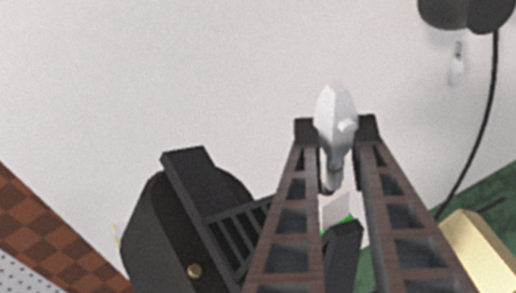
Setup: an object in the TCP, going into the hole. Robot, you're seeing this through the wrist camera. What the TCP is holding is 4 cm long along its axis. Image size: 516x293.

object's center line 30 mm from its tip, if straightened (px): x=333, y=115

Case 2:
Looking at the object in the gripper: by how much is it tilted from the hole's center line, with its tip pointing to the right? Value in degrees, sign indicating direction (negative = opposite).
-1.2
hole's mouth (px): x=327, y=188

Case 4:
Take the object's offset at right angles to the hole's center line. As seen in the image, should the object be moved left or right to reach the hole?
Left

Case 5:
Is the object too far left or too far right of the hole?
right
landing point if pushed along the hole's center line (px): x=333, y=196
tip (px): x=333, y=184
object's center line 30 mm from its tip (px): x=336, y=113
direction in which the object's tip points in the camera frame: [0.08, 0.60, 0.80]
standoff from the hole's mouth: 6.2 mm

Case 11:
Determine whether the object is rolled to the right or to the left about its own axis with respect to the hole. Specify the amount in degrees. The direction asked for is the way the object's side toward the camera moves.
left, 1.5 deg

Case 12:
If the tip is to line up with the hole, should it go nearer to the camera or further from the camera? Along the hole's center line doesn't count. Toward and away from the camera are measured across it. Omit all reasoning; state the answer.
further

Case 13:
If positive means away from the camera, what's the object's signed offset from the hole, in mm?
-2.6 mm
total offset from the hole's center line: 3.1 mm
